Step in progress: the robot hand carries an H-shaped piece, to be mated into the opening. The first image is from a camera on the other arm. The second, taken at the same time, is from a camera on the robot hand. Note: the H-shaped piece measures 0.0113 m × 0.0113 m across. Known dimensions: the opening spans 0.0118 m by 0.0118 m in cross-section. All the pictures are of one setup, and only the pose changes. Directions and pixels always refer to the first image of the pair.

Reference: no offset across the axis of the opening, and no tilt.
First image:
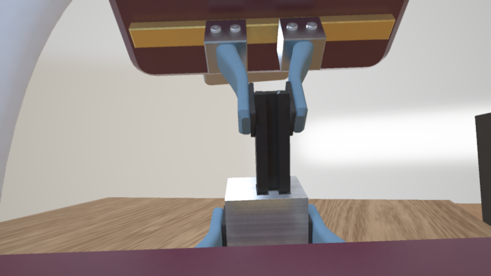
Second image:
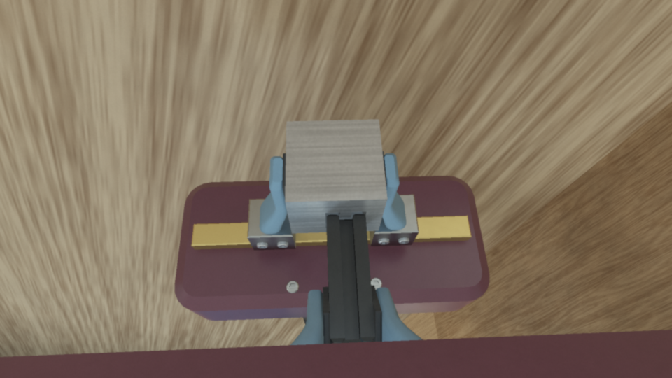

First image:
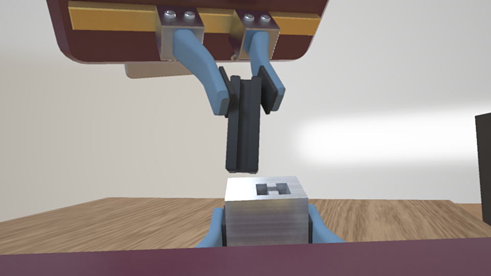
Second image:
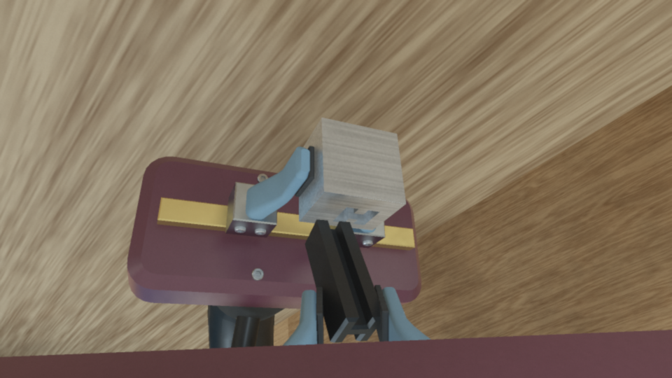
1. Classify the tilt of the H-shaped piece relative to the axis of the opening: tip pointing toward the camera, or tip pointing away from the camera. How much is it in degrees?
toward, 22°
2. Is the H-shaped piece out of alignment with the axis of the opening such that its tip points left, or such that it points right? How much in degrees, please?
left, 4°
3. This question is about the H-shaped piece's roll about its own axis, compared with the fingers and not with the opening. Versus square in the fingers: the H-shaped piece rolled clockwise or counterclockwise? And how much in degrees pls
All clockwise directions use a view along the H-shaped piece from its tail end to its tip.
clockwise, 22°
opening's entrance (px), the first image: (272, 188)
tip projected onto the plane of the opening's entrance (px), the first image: (242, 189)
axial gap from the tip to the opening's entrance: 6 mm

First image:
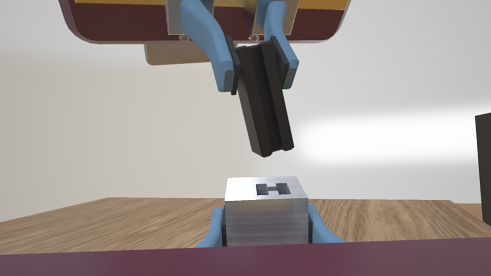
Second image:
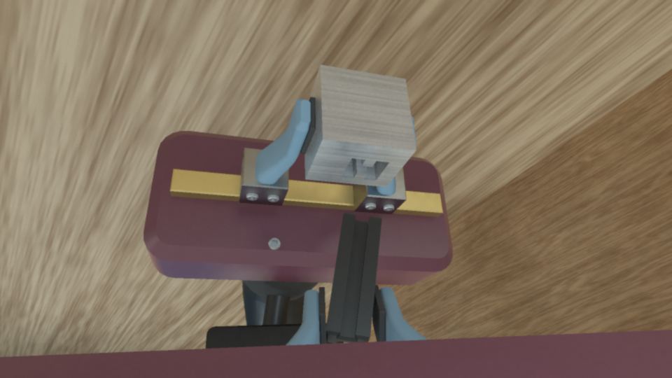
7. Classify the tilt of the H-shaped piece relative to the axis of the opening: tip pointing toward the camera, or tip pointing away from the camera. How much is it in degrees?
0°
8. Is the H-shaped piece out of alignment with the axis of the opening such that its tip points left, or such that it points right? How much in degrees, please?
right, 11°
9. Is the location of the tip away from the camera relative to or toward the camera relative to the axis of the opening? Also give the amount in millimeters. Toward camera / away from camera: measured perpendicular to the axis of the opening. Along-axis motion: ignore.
toward, 6 mm
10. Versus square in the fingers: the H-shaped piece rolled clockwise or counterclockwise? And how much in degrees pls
0°
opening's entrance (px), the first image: (272, 188)
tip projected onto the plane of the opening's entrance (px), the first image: (273, 194)
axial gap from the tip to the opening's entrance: 15 mm

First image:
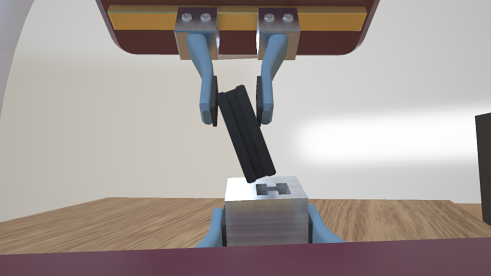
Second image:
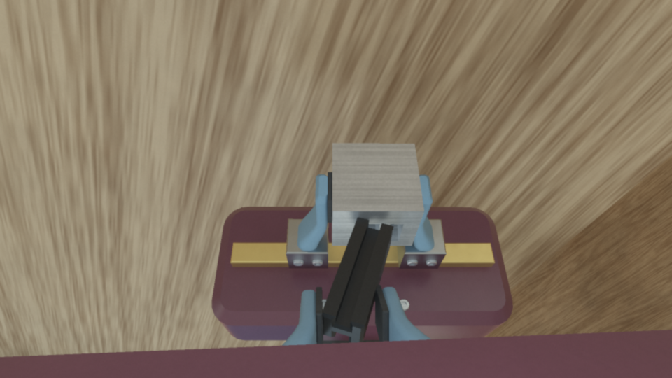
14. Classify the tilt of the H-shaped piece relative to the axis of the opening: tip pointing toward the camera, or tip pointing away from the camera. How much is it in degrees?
toward, 9°
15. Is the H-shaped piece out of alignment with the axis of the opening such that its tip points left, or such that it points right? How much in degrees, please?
right, 19°
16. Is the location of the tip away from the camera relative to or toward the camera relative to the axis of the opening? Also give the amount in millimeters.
away, 6 mm
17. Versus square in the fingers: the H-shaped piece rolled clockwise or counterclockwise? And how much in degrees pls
clockwise, 1°
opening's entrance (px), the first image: (272, 188)
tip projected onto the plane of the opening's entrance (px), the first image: (261, 183)
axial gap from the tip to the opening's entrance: 3 mm
